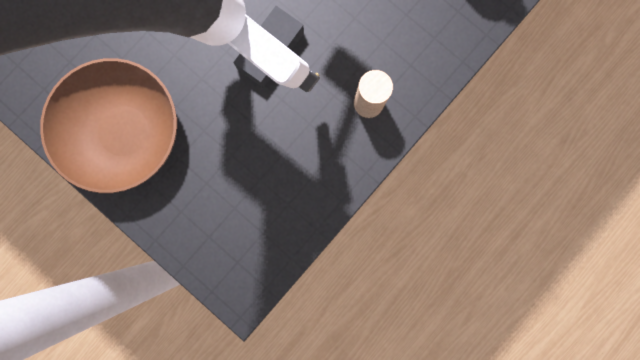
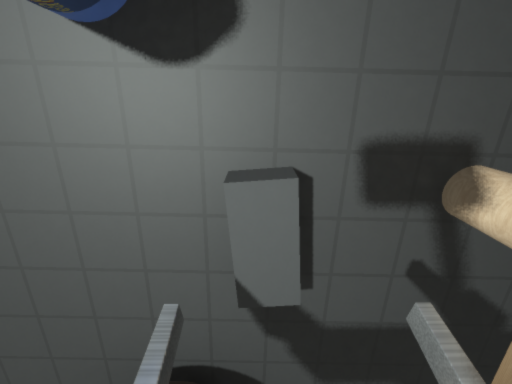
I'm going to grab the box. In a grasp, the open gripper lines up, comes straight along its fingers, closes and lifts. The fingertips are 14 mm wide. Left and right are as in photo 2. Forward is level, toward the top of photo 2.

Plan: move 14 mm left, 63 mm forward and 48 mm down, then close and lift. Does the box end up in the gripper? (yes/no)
no
